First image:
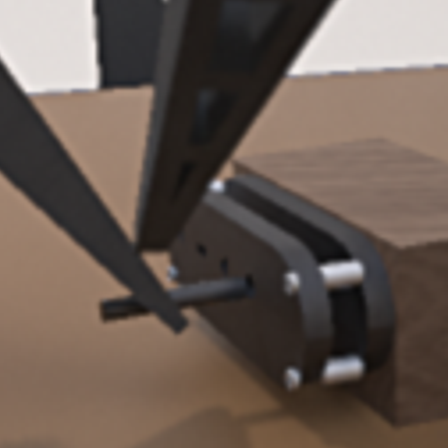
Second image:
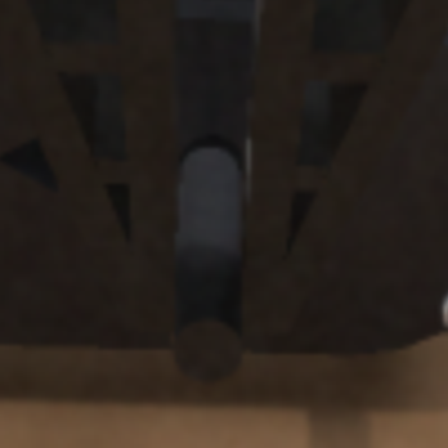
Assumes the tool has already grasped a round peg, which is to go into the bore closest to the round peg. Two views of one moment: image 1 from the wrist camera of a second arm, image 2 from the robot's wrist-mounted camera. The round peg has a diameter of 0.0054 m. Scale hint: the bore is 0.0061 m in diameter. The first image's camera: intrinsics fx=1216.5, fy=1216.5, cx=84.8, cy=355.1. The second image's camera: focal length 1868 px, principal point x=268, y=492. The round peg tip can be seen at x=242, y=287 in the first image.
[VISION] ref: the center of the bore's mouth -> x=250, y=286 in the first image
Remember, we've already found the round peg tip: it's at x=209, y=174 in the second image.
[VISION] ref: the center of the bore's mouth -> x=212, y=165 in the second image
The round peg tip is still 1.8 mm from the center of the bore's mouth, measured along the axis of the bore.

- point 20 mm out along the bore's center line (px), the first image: x=170, y=299
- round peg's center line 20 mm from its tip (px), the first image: x=163, y=301
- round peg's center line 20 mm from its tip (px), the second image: x=208, y=267
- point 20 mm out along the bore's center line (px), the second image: x=209, y=257
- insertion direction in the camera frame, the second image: [-0.02, -0.53, 0.85]
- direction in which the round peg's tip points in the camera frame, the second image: [-0.02, -0.53, 0.85]
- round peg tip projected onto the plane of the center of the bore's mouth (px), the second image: x=210, y=167
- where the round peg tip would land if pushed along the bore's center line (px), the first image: x=249, y=286
